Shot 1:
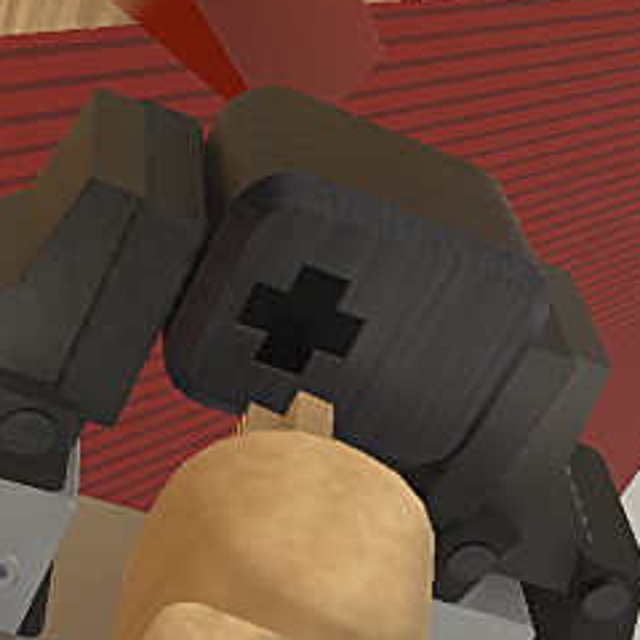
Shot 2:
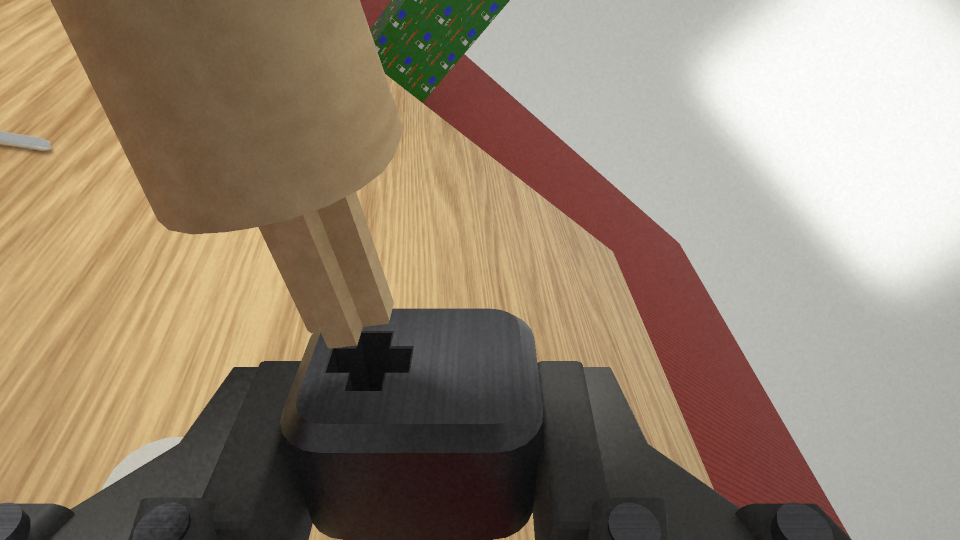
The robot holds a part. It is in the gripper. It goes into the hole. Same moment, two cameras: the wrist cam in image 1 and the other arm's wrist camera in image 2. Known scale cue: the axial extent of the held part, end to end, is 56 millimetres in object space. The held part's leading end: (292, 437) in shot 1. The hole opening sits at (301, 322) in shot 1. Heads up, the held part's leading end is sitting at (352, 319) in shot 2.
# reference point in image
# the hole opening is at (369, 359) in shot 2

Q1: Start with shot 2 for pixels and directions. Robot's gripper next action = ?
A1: Tilt the part's rear end 9 deg right and 3 deg toward the camera, pivoting on its tip. Shift the part 1.0 mm right and 4.2 mm away from the camera. Then push it straight in.
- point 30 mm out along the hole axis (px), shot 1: (352, 578)
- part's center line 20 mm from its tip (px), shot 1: (274, 605)
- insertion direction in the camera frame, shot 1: [-0.16, -0.58, 0.80]
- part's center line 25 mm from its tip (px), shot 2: (245, 54)
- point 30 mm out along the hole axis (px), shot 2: (326, 95)
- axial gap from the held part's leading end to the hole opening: 9.6 mm
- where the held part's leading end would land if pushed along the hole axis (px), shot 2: (364, 387)
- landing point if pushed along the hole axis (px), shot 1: (280, 367)

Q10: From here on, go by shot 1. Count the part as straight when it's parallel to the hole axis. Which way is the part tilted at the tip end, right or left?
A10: Right

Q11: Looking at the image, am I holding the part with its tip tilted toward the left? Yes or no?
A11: No

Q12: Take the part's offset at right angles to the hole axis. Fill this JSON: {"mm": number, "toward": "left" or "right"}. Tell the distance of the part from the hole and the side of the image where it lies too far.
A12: {"mm": 2.2, "toward": "left"}

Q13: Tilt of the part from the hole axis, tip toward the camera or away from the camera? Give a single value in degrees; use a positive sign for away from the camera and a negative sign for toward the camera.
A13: +6

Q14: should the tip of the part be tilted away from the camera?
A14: no
